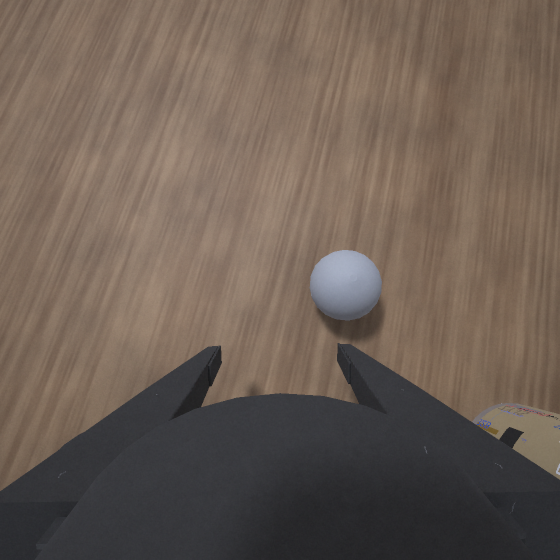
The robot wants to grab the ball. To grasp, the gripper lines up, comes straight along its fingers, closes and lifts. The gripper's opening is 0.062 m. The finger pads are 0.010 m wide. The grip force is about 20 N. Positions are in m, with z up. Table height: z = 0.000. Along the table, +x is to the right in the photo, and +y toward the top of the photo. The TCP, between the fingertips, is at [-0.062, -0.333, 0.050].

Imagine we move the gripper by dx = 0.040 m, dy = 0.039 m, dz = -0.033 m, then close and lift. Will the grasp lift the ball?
Yes.
